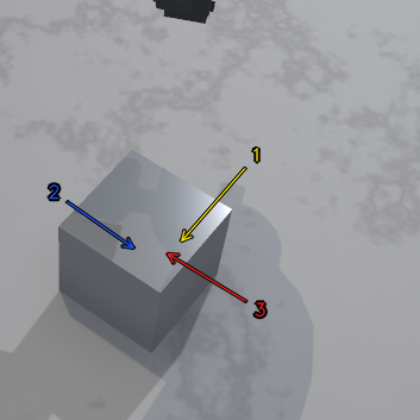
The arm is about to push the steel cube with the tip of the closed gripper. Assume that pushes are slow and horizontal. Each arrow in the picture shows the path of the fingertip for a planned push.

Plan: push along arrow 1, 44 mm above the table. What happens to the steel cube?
It slides, and turns clockwise by about 35° (seen from above).
